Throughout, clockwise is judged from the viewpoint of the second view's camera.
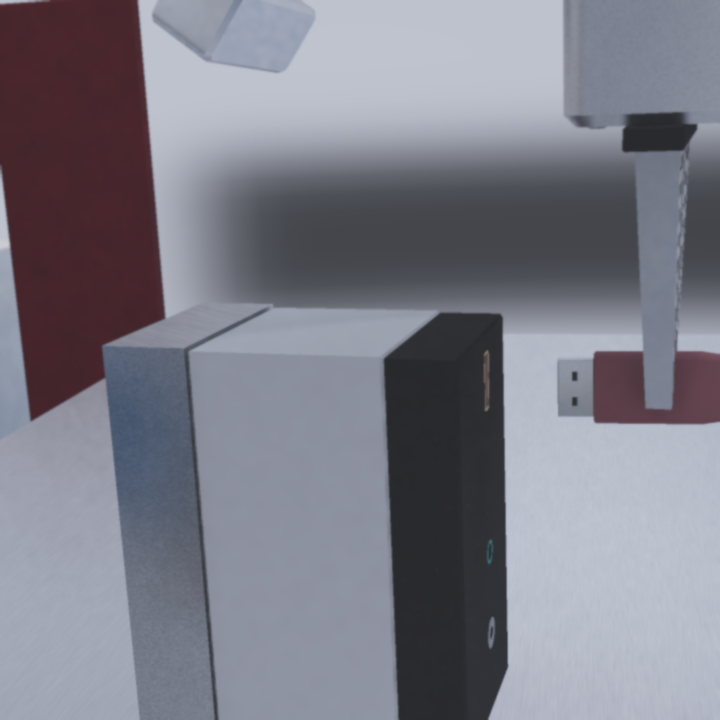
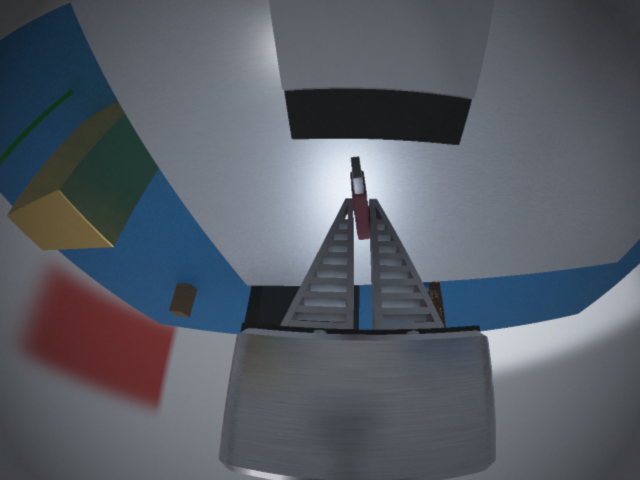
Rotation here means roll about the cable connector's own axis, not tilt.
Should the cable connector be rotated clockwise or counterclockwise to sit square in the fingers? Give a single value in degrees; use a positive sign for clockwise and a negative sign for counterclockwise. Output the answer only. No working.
+3

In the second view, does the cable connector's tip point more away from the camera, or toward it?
Toward
